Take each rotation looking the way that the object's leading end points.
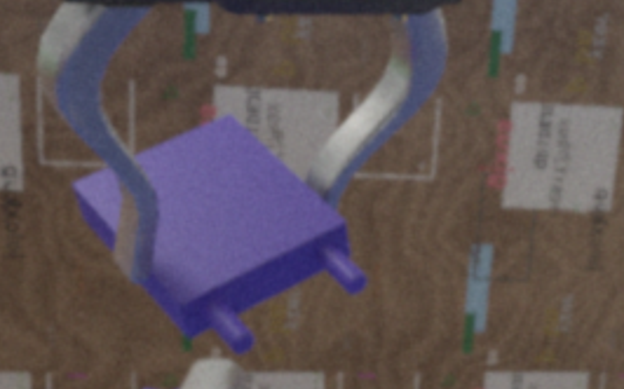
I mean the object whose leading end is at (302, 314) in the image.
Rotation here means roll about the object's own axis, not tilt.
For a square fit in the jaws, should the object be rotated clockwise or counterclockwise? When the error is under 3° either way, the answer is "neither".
Counterclockwise
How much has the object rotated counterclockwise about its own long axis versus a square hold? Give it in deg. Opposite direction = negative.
-22
